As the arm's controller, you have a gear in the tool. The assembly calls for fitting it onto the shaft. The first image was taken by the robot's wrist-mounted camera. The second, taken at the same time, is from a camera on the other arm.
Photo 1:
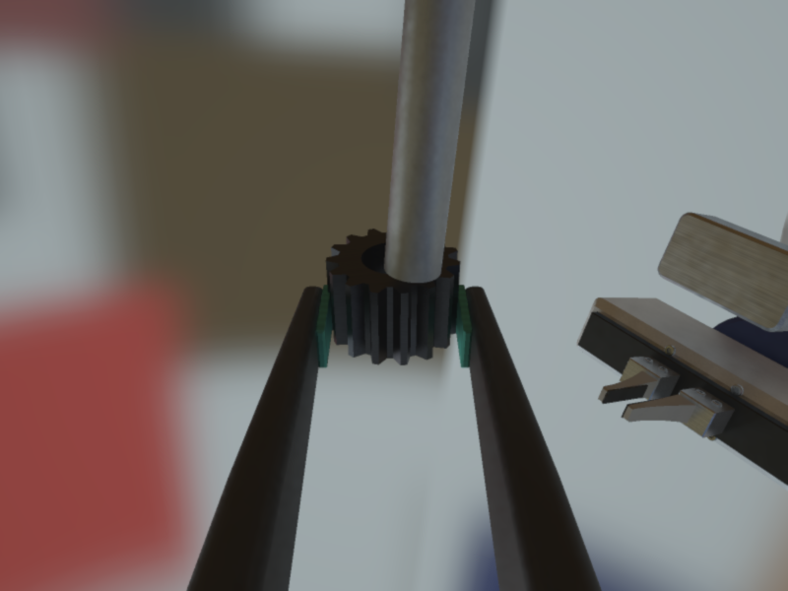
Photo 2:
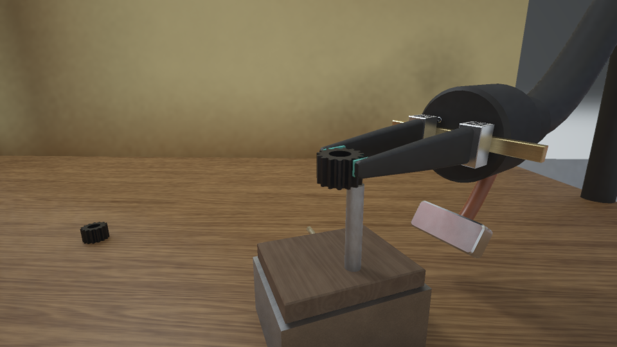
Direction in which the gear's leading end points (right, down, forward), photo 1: [0.00, -0.84, -0.54]
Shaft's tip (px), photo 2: (355, 184)
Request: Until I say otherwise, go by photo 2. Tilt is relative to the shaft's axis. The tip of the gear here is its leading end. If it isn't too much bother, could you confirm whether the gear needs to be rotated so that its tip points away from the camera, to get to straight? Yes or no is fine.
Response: No
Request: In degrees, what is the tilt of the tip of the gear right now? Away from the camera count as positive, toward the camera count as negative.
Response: +6°
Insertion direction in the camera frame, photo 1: [0.08, -0.87, -0.49]
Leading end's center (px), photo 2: (339, 181)
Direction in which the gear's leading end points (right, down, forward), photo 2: [0.01, 0.94, 0.33]
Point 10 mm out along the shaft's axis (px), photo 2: (356, 169)
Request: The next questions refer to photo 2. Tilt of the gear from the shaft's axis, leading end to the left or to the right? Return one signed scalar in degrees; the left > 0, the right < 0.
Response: 0
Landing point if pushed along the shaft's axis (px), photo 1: (394, 246)
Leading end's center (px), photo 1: (393, 257)
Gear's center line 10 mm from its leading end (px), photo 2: (339, 166)
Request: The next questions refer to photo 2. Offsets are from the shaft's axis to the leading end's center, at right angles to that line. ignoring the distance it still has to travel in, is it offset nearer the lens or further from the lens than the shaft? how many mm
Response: nearer the lens, 4.0 mm
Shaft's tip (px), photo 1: (412, 269)
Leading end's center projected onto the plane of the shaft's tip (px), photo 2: (339, 185)
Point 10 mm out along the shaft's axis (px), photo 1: (408, 310)
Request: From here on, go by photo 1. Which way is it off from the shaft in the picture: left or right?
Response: Left
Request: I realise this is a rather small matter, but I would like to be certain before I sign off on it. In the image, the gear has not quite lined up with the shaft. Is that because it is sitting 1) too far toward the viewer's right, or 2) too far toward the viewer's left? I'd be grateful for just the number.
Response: 2
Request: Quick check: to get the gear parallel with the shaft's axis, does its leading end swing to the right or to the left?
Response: Right
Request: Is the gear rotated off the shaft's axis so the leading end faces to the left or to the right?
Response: Left
